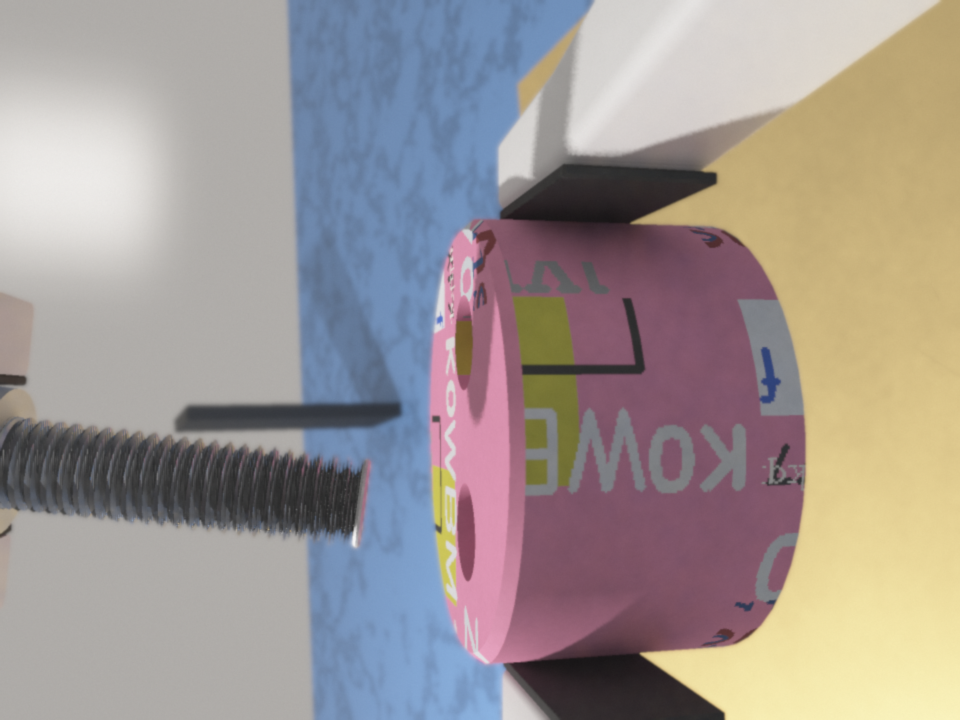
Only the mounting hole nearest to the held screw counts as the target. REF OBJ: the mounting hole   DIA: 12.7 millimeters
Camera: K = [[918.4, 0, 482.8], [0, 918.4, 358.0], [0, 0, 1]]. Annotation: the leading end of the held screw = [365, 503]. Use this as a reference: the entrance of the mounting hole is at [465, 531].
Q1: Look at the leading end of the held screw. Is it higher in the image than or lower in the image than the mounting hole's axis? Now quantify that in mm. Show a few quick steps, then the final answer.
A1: Tip at [365, 503], mounting hole at [465, 531]
Gap along the axis ≈ 12.9 mm
Pushed straight in, it lands at [463, 500]
Its miss has a component of 31.8 px toward the top of the picture
Scale that way ≈ 7.68 px/mm
Offset = 31.8 / 7.68 = 4.1 mm
Final answer: higher, 4.1 mm
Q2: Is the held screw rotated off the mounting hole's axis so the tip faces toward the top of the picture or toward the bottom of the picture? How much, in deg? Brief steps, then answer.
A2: Tip at [365, 503]
30 mm back along its center line: [129, 476]
If it were straight, that would be at [121, 511]
The difference has a component of 36.0 px toward the top of the picture
At about 8.07 px/mm, that's 36.0 / 8.07 = 4.5 mm
Its tail end leans asin(4.5 / 30) = 9° that way, so its tip points toward the bottom of the picture
Final answer: down, 9 deg
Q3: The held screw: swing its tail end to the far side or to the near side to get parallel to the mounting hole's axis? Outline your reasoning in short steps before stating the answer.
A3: If it were straight, the held screw would be seen about 85° from end-on
It's seen about 91° from end-on
Its tail end leans 91 - 85 = 6° to the far side, so its tip points to the near side
Final answer: near side
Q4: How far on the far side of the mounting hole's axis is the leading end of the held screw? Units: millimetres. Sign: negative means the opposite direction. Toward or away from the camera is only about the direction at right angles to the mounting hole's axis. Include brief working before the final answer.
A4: Tip at [365, 503], mounting hole at [465, 531]
Gap along the axis ≈ 12.9 mm
Pushed straight in, it lands at [463, 500]
Its miss has a component of 1.5 px to the far side
Scale that way ≈ 1.39 px/mm
Offset = 1.5 / 1.39 = 1.1 mm
Final answer: 1.1
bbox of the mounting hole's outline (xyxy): [457, 483, 475, 581]
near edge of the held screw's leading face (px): [365, 501]
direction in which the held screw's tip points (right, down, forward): [0.99, 0.13, 0.09]
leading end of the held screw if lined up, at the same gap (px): [366, 535]
